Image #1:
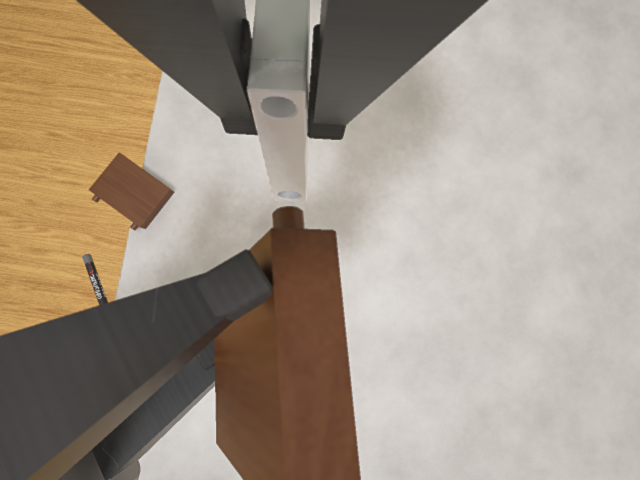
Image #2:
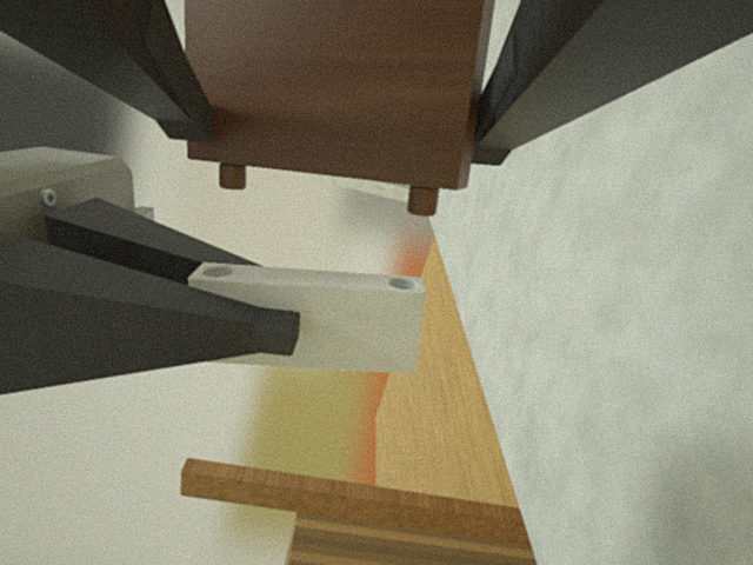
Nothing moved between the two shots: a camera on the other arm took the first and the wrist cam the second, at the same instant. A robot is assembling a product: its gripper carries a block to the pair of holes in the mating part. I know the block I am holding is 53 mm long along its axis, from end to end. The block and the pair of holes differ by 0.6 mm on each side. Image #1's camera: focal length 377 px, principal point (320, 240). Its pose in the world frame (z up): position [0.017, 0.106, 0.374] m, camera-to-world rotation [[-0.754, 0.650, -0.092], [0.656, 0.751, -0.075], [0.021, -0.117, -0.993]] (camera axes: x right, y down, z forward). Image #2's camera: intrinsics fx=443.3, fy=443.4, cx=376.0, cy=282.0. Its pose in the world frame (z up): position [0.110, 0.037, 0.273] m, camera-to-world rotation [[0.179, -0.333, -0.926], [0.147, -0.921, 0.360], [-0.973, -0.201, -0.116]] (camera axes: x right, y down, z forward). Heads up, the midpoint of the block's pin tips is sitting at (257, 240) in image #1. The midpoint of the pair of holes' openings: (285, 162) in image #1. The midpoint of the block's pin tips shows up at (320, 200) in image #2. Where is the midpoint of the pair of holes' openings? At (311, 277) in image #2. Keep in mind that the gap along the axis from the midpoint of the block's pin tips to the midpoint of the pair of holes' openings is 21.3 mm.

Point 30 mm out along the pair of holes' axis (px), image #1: (278, 273)
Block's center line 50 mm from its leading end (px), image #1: (267, 455)
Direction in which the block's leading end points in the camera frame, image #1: [-0.09, -0.97, 0.24]
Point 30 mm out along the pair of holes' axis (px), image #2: (314, 157)
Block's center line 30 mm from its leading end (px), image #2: (328, 56)
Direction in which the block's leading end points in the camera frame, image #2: [-0.10, 0.96, 0.27]
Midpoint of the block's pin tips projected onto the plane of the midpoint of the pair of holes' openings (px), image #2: (317, 286)
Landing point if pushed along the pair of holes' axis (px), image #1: (263, 165)

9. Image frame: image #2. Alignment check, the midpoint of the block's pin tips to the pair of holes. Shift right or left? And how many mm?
Left, 2 mm

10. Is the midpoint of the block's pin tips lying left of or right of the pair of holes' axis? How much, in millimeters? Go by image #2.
Right, 2 mm

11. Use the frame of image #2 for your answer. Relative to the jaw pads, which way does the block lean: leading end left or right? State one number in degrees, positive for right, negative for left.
-1

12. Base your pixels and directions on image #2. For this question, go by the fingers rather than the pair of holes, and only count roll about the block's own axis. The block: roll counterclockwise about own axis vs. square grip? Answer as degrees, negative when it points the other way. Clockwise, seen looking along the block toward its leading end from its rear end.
-22

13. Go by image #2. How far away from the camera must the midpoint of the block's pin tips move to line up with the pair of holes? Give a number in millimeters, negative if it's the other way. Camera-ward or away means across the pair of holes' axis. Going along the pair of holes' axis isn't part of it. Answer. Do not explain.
6

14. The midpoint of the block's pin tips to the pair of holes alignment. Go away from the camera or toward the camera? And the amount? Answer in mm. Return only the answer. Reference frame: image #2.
Away, 6 mm

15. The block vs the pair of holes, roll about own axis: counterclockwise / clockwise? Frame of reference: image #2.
Clockwise

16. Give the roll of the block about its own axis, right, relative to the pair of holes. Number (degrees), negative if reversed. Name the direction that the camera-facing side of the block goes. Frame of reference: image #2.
-22

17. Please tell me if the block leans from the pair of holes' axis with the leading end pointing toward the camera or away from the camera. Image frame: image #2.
Toward

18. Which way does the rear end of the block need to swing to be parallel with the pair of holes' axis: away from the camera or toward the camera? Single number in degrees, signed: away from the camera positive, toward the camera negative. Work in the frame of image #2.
-7

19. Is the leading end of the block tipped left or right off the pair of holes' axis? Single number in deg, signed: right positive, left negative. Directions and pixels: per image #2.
-2

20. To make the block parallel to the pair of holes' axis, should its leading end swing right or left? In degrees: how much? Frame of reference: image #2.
Right, 2°

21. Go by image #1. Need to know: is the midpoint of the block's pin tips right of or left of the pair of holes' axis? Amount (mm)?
Left, 6 mm

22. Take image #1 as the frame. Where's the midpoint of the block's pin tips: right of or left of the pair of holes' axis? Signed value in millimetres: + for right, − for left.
-6
